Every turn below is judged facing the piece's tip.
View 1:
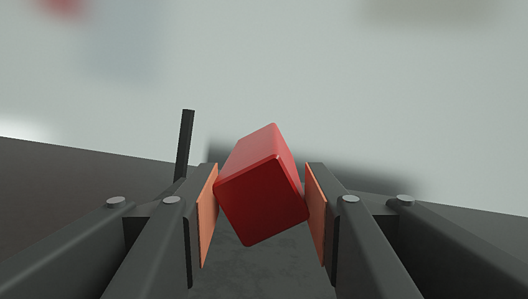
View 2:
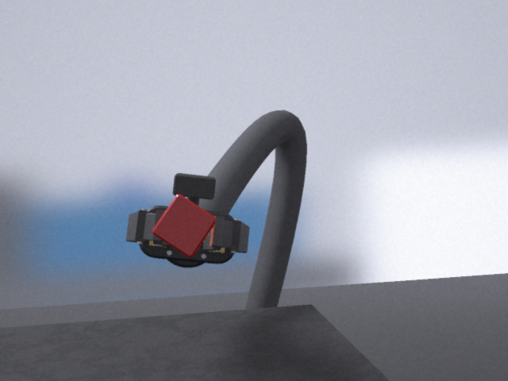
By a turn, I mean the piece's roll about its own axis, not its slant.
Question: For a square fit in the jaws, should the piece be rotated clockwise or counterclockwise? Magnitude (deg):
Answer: counterclockwise, 27°
